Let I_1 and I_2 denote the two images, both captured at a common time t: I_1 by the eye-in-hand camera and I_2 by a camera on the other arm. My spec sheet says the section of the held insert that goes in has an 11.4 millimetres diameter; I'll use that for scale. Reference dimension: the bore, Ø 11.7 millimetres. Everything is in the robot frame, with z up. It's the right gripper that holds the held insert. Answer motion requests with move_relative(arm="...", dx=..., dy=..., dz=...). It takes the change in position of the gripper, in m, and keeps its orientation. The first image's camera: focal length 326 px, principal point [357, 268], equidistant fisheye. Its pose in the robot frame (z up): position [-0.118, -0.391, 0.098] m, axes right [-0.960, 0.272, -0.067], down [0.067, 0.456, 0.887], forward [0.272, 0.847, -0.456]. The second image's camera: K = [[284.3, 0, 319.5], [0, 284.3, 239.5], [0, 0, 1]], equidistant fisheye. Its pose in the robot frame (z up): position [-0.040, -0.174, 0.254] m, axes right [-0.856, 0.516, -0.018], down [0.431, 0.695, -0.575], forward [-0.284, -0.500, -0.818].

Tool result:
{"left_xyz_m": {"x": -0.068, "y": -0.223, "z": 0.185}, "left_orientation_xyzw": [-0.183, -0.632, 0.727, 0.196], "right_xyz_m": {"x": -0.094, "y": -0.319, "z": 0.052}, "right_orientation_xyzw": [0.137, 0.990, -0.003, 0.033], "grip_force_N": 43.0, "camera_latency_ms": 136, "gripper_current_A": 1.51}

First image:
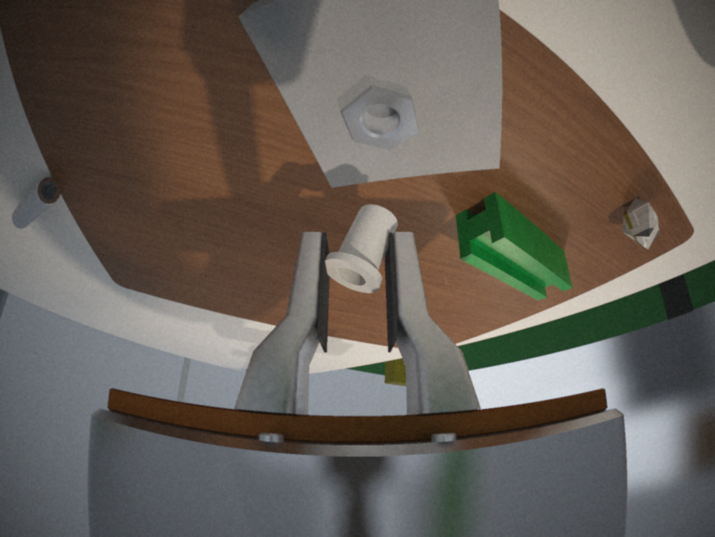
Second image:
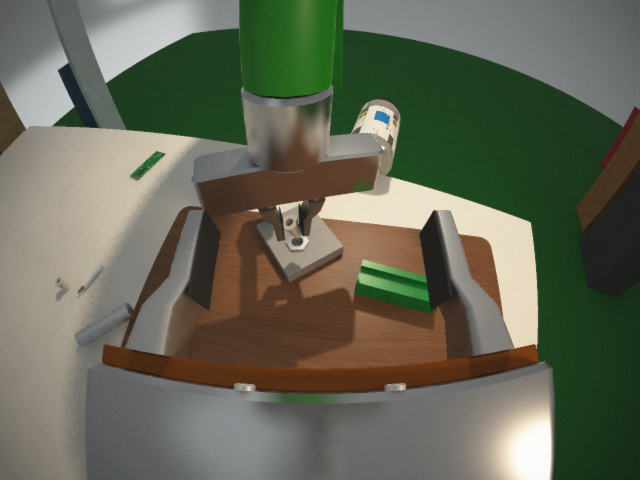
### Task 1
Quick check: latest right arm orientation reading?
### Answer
[0.137, 0.990, -0.003, 0.033]

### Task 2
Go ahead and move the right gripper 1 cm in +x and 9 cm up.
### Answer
move_relative(arm="right", dx=0.010, dy=0.000, dz=0.090)
